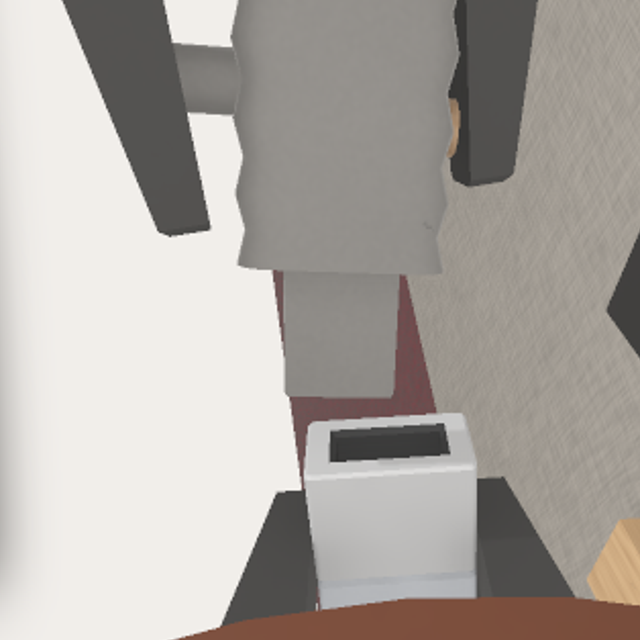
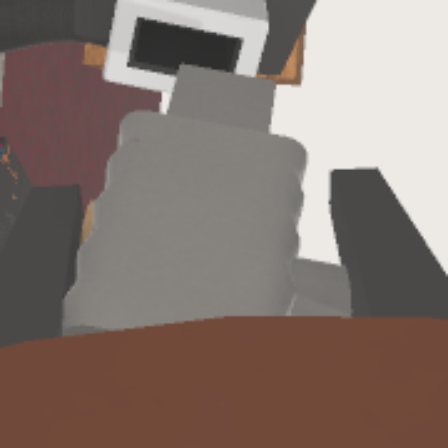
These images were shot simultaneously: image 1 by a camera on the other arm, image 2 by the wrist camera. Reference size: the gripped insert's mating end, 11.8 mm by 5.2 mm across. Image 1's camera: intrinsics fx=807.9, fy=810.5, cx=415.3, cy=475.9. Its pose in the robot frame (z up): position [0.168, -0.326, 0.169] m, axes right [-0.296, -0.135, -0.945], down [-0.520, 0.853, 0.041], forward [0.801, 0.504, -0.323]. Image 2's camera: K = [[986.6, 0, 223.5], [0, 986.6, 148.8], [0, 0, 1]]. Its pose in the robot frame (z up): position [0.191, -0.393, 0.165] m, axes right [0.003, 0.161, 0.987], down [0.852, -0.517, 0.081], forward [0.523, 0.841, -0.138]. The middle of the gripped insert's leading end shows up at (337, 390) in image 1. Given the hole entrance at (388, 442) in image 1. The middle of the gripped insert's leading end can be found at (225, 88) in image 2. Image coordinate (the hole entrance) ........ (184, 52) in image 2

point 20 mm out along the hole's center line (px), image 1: (378, 274)
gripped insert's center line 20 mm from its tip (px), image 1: (342, 201)
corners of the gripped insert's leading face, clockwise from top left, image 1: (286, 382), (385, 383), (390, 397), (287, 396)
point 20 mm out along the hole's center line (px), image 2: (181, 132)
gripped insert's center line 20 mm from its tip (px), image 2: (203, 197)
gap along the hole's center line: 0.7 cm
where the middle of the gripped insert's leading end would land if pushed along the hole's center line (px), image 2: (224, 62)
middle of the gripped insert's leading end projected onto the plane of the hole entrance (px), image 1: (343, 443)

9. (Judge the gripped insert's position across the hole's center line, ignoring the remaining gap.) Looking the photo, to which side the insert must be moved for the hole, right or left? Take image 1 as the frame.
Right

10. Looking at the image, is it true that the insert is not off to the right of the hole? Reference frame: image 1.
Yes

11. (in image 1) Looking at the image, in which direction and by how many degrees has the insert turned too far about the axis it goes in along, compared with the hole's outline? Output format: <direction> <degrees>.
counterclockwise 4.9

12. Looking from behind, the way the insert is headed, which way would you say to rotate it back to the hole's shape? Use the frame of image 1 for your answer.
Clockwise.

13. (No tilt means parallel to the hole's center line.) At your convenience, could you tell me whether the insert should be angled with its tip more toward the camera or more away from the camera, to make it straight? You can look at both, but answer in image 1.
Away

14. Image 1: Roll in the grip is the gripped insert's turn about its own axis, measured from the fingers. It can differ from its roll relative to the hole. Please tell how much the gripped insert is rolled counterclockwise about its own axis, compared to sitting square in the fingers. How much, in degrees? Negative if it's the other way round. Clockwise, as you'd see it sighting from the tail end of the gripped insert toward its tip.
-9.5

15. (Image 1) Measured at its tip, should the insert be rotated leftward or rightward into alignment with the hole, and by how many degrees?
Rightward, 6.2°

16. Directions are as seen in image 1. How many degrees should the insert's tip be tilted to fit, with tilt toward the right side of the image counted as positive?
6.2°

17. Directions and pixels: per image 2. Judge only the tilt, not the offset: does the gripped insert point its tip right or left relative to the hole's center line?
right

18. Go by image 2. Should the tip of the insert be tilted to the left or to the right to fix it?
The tip should be tilted to the left.

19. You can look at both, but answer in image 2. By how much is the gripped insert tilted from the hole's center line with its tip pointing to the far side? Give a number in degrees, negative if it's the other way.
-7.8

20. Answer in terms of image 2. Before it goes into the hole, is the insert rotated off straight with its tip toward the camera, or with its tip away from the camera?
It's rotated with its tip toward the camera.
